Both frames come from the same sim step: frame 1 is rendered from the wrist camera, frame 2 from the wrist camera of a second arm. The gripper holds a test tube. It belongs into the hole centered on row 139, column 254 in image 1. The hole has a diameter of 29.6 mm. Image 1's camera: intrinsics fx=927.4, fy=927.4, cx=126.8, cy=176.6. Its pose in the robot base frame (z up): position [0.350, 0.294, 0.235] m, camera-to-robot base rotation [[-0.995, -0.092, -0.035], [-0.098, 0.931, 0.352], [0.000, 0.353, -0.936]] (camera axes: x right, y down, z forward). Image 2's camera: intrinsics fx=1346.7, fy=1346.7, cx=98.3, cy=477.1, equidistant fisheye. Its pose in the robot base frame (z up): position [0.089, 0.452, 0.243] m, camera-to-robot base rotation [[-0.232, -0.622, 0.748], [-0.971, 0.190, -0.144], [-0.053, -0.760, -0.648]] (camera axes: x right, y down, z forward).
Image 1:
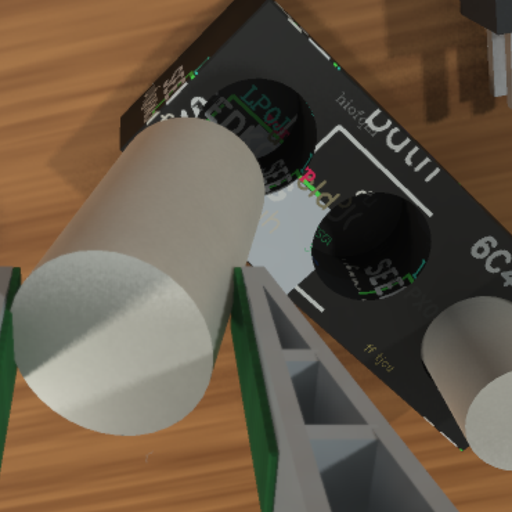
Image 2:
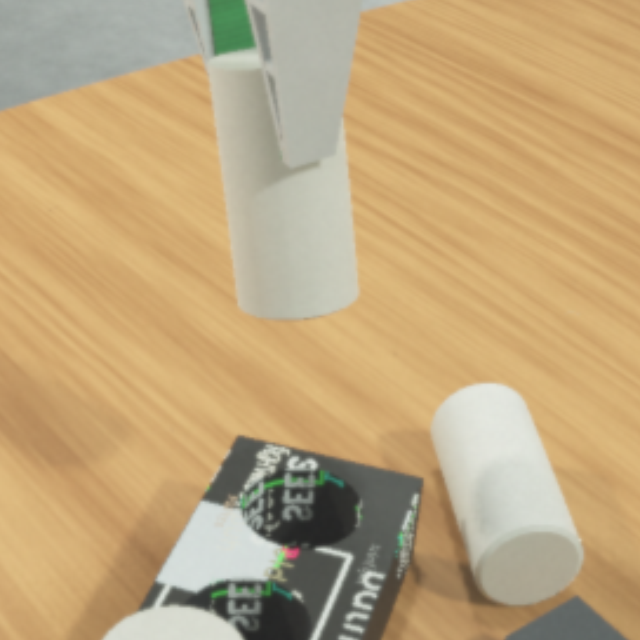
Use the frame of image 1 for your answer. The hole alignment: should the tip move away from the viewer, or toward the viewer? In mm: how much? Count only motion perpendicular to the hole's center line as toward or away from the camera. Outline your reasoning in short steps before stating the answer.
Image 1: tip at [190, 186], hole at [254, 139]
Image 2: tip at [298, 300], hole at [301, 507]
Let g be the gap along the axis, d the offset away from image 1's camera, and s the offset to the right in image 1
s ≈ -15.6 mm
In image 1 it looks 3.8 mm out along the axis: 0.34 g + 0.94 d + 0.1 s = 3.8
In image 2 it looks 47.2 mm out along the axis: 0.75 g - 0.47 d - 0.47 s = 47.2
Solving: g = 46.2 mm, d = -11.0 mm
Final answer: away, 11.0 mm
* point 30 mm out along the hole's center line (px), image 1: [273, 184]
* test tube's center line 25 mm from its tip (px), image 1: [161, 243]
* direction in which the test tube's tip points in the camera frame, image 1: [0.25, -0.36, 0.90]
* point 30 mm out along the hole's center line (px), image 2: [307, 408]
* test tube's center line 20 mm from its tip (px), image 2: [289, 218]
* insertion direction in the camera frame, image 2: [0.05, 0.76, 0.65]
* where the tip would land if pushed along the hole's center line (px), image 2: [291, 456]
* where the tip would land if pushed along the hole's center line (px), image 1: [177, 115]
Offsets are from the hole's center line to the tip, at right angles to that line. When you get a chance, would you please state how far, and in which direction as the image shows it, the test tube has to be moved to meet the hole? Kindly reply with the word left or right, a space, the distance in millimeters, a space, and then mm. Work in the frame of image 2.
right 3.2 mm
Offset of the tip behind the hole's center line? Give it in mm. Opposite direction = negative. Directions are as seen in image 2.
+18.9
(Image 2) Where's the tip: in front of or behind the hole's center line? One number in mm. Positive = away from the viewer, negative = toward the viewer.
+18.9
